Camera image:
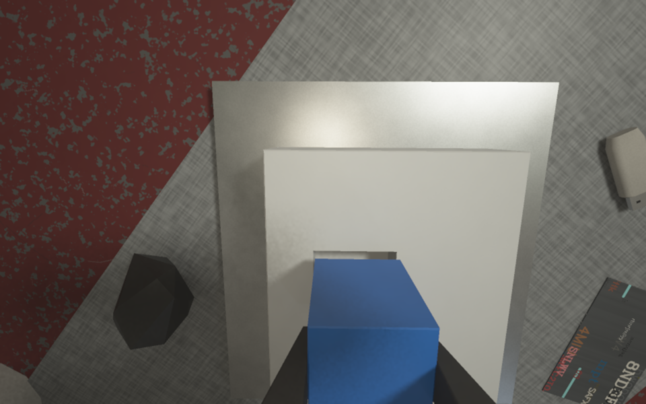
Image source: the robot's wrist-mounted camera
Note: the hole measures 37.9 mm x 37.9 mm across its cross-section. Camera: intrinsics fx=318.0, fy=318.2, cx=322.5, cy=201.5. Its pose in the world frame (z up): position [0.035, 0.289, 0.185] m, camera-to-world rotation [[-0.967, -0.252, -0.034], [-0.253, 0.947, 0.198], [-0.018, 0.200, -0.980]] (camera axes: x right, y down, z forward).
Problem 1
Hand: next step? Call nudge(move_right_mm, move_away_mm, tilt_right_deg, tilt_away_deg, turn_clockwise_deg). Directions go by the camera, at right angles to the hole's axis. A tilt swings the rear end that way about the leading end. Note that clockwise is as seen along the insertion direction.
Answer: nudge(-0.4, -0.1, 0, 0, 0)
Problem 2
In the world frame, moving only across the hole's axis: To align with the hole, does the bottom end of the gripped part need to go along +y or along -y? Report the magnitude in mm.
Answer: 0 mm
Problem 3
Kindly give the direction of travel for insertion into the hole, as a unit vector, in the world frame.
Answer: [0.00, 0.00, -1.00]
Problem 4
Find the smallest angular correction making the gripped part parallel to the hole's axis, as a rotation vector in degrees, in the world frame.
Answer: [0, 0, 0]
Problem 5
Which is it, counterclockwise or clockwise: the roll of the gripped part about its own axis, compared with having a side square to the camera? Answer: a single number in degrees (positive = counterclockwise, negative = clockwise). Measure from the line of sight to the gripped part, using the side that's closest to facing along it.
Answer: -10
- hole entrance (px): (353, 289)
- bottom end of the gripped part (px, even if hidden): (356, 297)
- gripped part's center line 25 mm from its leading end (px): (362, 331)
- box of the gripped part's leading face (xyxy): [315, 259, 398, 334]
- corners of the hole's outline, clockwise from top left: (313, 250), (396, 251), (392, 327), (313, 325)
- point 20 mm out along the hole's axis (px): (357, 313)
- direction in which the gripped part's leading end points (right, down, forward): [0.02, -0.20, 0.98]
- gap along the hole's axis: 7 mm
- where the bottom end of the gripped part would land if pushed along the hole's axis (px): (354, 289)
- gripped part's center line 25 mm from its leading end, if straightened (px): (362, 331)
